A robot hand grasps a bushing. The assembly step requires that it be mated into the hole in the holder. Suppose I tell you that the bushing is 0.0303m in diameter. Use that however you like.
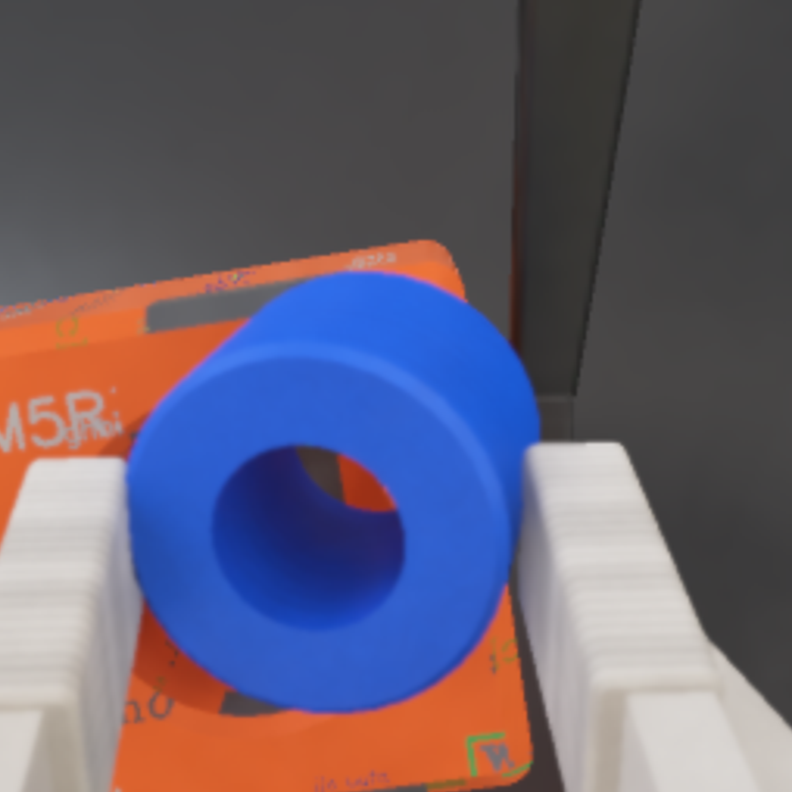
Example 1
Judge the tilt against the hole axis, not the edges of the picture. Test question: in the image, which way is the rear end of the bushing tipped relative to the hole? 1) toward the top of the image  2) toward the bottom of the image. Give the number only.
2

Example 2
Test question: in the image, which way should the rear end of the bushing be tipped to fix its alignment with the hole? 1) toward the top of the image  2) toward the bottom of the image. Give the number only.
1

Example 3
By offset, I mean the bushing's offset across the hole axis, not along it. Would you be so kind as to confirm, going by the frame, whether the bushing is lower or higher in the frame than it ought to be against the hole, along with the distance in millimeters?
Higher, 16.0 mm

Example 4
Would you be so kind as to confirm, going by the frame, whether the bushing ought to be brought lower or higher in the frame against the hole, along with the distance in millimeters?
Lower, 16.0 mm

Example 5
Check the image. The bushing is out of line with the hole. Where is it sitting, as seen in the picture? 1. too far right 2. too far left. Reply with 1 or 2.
1

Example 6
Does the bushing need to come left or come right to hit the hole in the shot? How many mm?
Left, 13.5 mm

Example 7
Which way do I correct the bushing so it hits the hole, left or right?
left

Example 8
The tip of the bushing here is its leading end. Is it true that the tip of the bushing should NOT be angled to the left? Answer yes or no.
no
